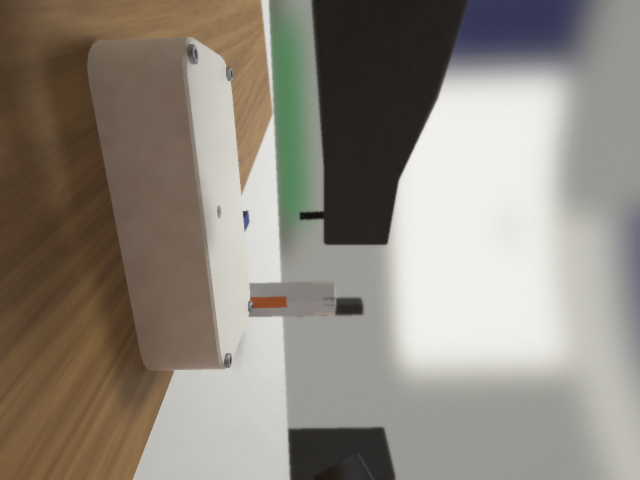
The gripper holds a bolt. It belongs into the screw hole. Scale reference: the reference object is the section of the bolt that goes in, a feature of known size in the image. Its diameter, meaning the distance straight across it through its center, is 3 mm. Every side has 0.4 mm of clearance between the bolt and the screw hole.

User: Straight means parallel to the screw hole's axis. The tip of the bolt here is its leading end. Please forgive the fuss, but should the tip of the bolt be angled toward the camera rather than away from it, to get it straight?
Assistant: Yes
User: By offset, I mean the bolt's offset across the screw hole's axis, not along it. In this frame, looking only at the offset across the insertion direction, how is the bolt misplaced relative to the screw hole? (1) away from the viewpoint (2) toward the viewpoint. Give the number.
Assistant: 1
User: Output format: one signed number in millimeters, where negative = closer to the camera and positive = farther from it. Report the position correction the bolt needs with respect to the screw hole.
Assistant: -4.1
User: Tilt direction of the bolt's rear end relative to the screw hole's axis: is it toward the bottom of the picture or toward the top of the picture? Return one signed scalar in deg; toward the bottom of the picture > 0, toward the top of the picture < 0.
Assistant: -1.0
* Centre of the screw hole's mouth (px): (219, 211)
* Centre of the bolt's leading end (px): (300, 216)
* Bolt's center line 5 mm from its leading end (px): (314, 215)
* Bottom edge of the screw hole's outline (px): (219, 217)
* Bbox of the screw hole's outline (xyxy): [217, 206, 220, 217]
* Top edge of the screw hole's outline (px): (219, 206)
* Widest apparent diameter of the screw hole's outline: 12 px
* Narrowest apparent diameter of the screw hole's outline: 3 px
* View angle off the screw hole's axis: 74.1 degrees
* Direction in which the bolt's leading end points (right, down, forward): [-0.98, 0.03, 0.21]
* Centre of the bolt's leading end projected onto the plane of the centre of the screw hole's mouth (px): (222, 218)
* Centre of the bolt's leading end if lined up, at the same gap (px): (299, 209)
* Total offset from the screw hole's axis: 4.6 mm
